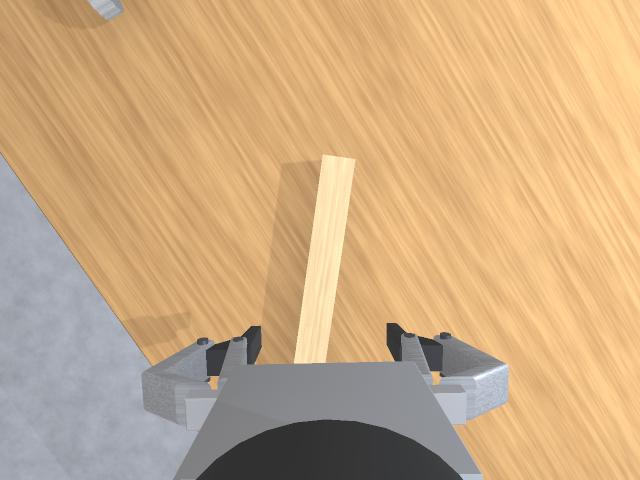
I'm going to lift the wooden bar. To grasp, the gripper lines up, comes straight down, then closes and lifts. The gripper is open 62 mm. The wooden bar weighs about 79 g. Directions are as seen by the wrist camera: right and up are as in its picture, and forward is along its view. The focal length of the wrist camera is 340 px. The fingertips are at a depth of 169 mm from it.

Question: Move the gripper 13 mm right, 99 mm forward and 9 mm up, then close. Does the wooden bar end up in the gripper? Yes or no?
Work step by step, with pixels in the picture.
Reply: Open fingertips: (299, 289) and (378, 287)
Their height above the table: 15 mm
Way in: clear.
The fingers overlap it by 13 mm from their tips.
Width at the pads: 24 mm
Once gripped, the pads press on it about 5° from head-on.
Weight: about 79 g
Center of mass: (320, 286), 1 mm horizontally from the middle of where it's gripped
The pads can hold that.
Answer: Yes

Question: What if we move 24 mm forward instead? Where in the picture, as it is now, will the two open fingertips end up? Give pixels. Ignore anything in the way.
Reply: (268, 324) and (378, 322)

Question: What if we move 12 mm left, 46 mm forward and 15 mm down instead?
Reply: (255, 339) and (353, 337)

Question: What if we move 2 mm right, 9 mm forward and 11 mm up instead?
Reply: (268, 310) and (386, 307)

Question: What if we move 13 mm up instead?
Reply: (261, 309) and (386, 307)

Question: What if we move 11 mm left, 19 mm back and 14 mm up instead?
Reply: (228, 317) and (369, 314)

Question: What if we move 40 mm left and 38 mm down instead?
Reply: (180, 414) and (305, 411)

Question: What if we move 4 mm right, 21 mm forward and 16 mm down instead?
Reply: (275, 354) and (386, 351)

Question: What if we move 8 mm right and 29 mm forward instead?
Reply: (283, 322) and (390, 320)
